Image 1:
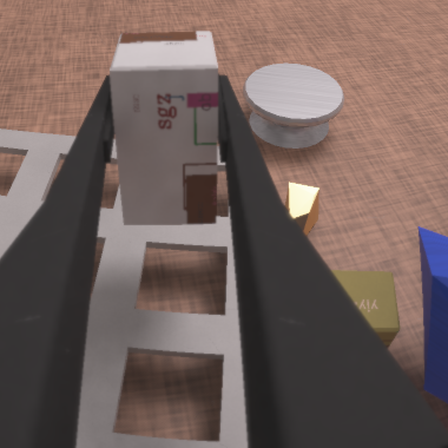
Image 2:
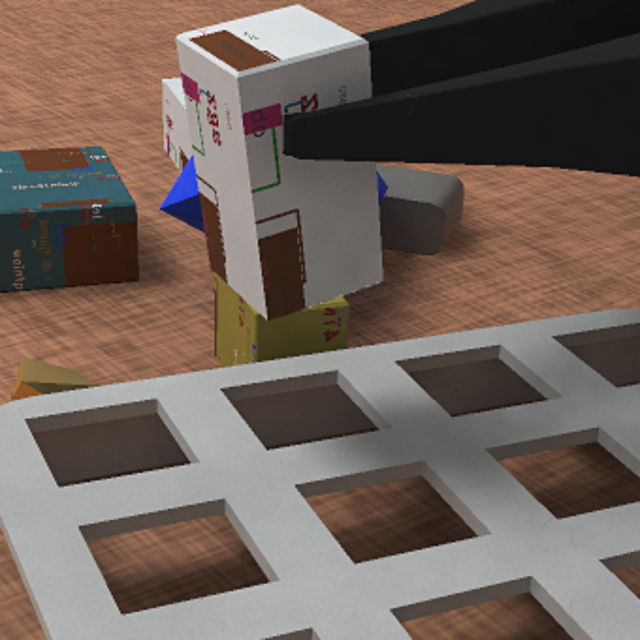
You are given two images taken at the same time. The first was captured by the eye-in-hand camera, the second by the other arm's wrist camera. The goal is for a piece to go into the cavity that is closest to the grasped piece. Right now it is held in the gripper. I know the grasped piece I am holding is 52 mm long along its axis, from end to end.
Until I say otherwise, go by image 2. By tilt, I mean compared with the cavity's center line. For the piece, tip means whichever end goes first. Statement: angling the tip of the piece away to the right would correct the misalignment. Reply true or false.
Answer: false
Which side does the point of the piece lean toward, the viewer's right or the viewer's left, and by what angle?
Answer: The viewer's right, 7°
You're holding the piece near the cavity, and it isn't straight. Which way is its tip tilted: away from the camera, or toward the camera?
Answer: away
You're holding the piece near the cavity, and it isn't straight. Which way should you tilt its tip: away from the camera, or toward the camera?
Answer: toward
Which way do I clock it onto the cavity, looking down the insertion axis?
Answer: Clockwise
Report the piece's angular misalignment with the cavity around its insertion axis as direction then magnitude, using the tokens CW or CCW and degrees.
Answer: CCW 5
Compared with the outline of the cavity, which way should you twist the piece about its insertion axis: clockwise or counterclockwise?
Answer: Twist it clockwise.
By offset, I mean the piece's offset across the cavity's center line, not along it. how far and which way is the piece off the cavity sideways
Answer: 3.0 mm left
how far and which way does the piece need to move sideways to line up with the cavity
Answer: 3.0 mm right
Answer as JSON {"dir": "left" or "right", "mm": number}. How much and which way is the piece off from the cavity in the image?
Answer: {"dir": "left", "mm": 3.0}
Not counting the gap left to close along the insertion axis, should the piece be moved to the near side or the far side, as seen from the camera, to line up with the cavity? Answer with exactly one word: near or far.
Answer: far
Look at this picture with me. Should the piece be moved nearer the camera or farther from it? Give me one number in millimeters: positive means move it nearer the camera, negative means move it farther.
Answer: -6.8 mm
